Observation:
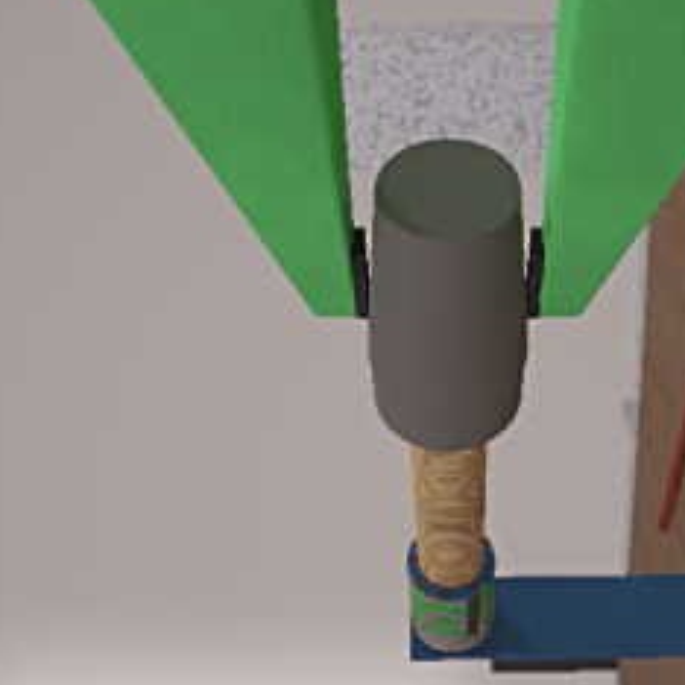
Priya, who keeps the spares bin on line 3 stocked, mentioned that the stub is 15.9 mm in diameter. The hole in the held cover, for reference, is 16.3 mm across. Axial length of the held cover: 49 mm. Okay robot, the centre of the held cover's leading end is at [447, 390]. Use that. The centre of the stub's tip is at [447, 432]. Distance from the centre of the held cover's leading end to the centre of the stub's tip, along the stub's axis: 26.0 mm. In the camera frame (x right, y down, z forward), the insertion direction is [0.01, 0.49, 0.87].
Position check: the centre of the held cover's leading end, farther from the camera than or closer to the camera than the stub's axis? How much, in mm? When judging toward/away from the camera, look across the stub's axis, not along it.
closer, 8.1 mm

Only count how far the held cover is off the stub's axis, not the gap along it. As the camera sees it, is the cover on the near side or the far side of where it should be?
the near side

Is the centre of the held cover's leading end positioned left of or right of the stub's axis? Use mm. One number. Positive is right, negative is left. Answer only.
0.2

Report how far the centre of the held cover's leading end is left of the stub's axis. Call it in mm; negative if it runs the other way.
-0.2
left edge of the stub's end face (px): [414, 433]
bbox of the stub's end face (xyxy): [414, 405, 480, 460]
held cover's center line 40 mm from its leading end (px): [447, 232]
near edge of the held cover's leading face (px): [449, 453]
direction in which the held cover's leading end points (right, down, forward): [0.00, 0.49, 0.87]
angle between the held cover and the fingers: 0°
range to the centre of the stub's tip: 22.1 cm
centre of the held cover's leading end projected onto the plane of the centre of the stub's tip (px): [449, 467]
